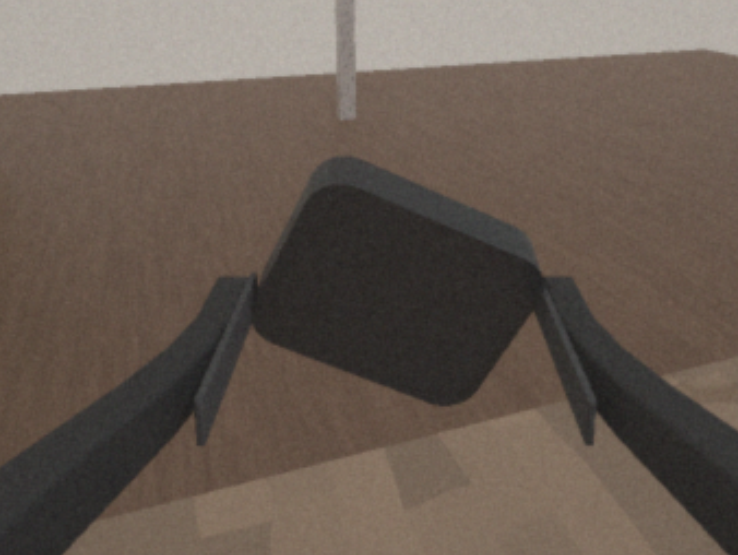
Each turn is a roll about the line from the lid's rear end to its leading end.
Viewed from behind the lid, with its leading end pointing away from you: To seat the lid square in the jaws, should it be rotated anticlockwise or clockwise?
anticlockwise
